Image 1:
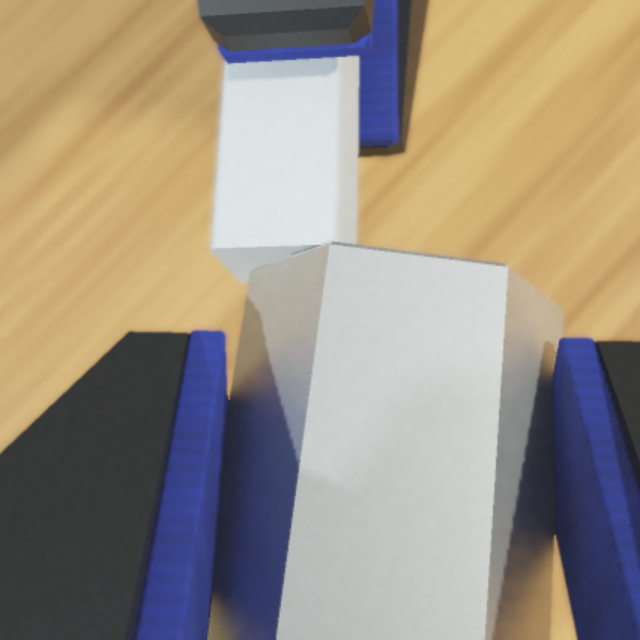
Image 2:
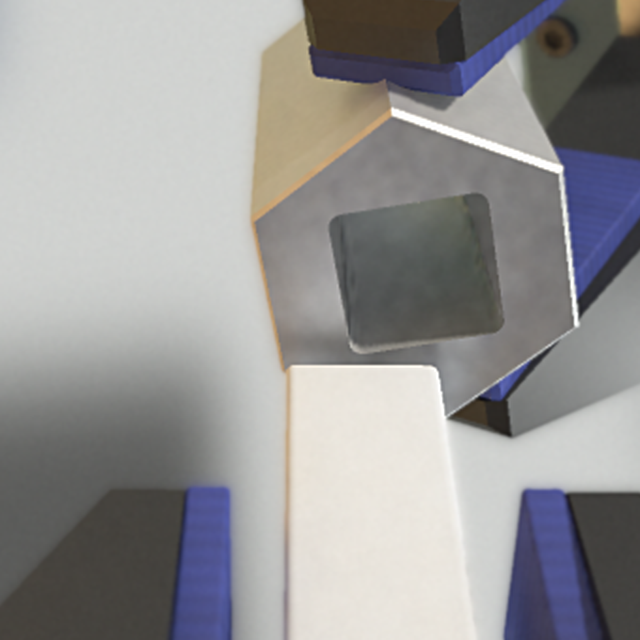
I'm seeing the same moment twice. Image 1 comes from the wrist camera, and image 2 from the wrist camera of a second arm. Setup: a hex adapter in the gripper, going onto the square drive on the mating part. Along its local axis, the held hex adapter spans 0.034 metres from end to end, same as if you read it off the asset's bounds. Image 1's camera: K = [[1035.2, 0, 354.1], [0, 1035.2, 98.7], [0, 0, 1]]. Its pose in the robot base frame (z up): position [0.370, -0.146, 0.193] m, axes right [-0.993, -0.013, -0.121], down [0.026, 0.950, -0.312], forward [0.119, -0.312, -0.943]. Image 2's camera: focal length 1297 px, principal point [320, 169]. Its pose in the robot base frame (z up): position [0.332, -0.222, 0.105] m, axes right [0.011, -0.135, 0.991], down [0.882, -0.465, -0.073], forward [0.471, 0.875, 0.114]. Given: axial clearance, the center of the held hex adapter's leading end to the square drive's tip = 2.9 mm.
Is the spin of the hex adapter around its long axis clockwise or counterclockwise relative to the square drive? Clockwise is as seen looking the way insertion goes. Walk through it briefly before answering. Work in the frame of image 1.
Across its leading end, its midline runs from [260, 268] to [553, 306]
Matched to the square drive, that would run from [264, 275] to [557, 299]
So it's rolled about 11° clockwise
Final answer: Clockwise
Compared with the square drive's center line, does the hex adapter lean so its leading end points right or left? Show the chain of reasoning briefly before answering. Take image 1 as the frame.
Leading end at [406, 287]
20 mm back along its center line: [374, 600]
If it were straight, that would be at [409, 603]
The difference has a component of 34.9 px left
At about 16.02 px/mm, that's 34.9 / 16.02 = 2.2 mm
Its back end leans asin(2.2 / 20) = 6° that way, so its leading end points right
Final answer: Right
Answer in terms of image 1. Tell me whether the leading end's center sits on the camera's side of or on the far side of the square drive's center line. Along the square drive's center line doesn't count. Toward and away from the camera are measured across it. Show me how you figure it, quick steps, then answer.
Image 1: leading end at [406, 287], square drive at [286, 264]
Image 2: leading end at [417, 275], square drive at [359, 425]
Let g be the gap along the axis, d the offset away from image 1's camera, and s the offset to the right in image 1
s ≈ 8.8 mm
In image 1 it looks 1.3 mm out along the axis: 0.96 g + 0.27 d - 0.02 s = 1.3
In image 2 it looks 4.2 mm across the axis (right is positive): -1.0 d - 0.08 s = 4.2
Solving: g = 2.9 mm, d = -4.9 mm
Final answer: Camera's side
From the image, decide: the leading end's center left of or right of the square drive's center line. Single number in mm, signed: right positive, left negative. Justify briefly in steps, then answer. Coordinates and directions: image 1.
Leading end at [406, 287], square drive at [286, 264]
Gap along the axis ≈ 2.9 mm
Pushed straight on, it lands at [406, 247]
Its miss has a component of 119.3 px right
Scale that way ≈ 13.57 px/mm
Offset = 119.3 / 13.57 = 8.8 mm
Final answer: 8.8
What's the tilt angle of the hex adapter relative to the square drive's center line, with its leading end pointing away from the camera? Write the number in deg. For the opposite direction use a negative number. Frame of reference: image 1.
-1
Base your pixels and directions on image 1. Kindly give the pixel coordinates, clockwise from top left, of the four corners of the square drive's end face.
[208, 248], [338, 243], [357, 279], [241, 282]
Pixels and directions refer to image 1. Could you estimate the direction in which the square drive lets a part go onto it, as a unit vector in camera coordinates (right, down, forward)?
[0.01, -0.91, 0.42]
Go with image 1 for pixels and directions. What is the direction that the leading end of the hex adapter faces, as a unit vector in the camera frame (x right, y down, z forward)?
[0.12, -0.91, 0.40]
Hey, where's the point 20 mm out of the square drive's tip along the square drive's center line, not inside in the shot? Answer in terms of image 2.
[348, 254]
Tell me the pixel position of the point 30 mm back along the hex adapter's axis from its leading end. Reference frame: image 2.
[384, 110]
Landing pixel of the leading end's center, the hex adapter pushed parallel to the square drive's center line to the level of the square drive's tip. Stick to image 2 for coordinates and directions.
[421, 302]
